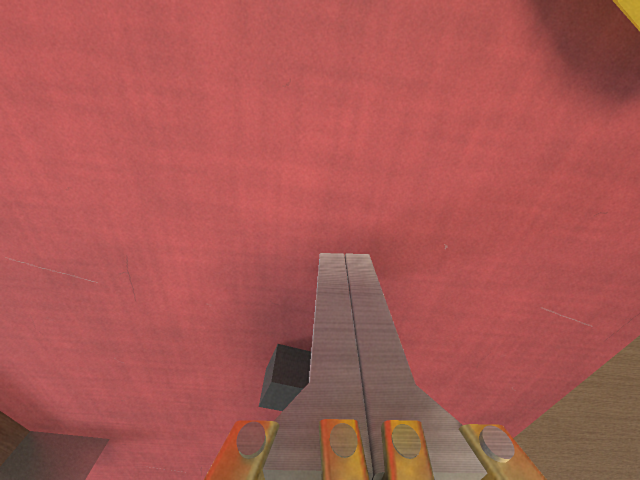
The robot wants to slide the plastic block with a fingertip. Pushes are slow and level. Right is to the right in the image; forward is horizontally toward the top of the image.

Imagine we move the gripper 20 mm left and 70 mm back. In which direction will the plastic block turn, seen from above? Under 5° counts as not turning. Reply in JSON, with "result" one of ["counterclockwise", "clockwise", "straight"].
{"result": "clockwise"}

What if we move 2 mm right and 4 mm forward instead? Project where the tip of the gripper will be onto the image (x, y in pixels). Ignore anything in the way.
(347, 270)

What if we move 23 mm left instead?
(284, 278)
